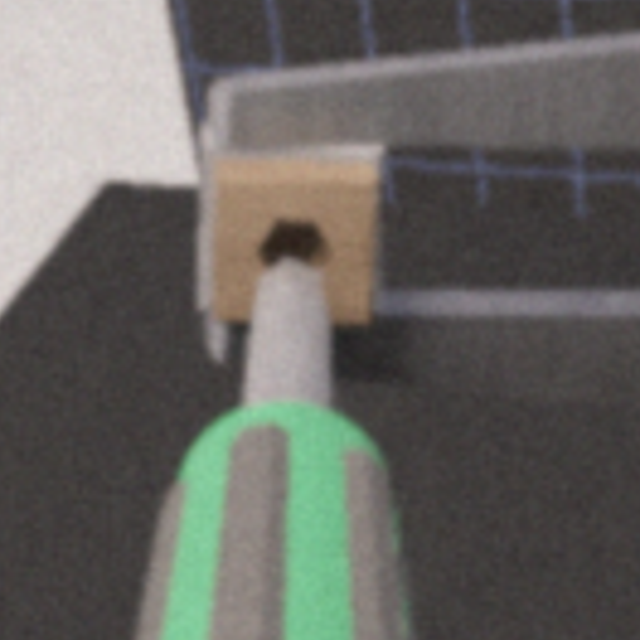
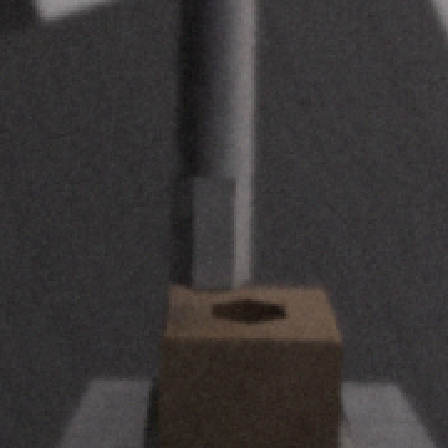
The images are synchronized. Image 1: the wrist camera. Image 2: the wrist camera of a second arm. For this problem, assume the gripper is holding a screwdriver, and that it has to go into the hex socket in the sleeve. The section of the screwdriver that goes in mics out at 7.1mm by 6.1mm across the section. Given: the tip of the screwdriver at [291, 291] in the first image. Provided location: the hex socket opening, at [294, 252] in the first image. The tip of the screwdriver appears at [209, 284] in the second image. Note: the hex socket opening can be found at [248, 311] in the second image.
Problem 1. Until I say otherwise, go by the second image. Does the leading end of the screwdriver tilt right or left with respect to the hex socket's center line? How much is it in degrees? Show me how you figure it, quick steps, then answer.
Leading end at [209, 284]
20 mm back along its center line: [213, 58]
If it were straight, that would be at [213, 58]
The difference has a component of 0.4 px left
At about 11.61 px/mm, that's 0.4 / 11.61 = 0.0 mm
Its back end leans asin(0.0 / 20) = 0° that way
So: 0 degrees
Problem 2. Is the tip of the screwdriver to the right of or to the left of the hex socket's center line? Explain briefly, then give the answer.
Leading end at [209, 284], hex socket at [248, 311]
Gap along the axis ≈ 2.3 mm
Pushed straight in, it lands at [209, 309]
Its miss has a component of 39.1 px left
Scale that way ≈ 11.28 px/mm
Offset = 39.1 / 11.28 = 3.5 mm
So: Left
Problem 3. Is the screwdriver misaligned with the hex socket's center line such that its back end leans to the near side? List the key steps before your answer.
If it were straight, the screwdriver would be seen about 74° from end-on
It's seen about 77° from end-on
Its back end leans 77 - 74 = 3° to the far side, so its leading end points to the near side
So: No
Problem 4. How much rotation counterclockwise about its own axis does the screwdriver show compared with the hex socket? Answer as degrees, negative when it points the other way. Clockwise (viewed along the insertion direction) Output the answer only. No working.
-24
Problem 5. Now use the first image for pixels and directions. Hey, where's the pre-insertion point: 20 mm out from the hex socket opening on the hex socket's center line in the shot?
[302, 300]
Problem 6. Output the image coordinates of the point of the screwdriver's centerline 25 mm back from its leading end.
[289, 359]
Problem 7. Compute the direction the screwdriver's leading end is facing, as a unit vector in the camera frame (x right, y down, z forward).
[0.07, -0.23, 0.97]
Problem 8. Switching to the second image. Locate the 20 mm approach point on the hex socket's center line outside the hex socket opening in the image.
[253, 85]
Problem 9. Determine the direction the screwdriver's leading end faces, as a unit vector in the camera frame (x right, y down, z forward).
[-0.01, 0.99, 0.11]
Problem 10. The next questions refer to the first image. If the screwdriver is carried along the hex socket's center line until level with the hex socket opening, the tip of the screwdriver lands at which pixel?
[290, 285]
